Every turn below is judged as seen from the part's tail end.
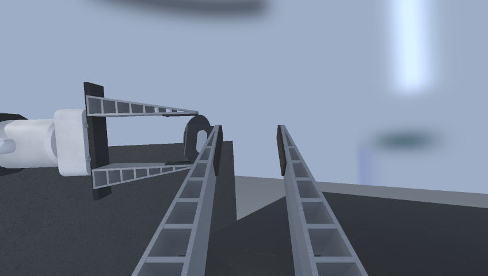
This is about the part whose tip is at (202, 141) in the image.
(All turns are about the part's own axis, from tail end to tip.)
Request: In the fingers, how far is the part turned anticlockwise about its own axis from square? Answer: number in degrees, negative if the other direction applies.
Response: +8
